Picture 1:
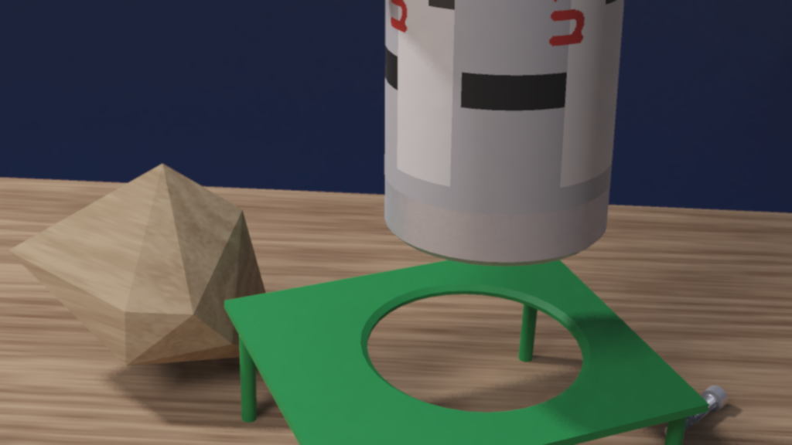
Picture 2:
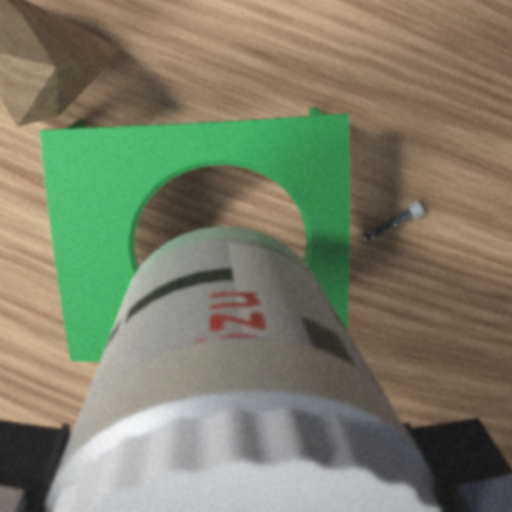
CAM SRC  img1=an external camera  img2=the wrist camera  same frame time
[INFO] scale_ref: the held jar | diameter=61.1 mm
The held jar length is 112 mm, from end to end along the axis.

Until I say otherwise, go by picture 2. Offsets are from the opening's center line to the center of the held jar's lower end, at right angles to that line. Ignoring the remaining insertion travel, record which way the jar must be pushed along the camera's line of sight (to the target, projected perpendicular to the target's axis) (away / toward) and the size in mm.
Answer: Toward, 6.3 mm
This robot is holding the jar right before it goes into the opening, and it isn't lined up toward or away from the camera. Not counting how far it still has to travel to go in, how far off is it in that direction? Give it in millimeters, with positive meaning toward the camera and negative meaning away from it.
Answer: -6.3 mm
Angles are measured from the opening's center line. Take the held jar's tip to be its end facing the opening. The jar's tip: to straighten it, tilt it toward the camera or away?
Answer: Toward, by 6°.
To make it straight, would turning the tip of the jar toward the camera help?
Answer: Yes
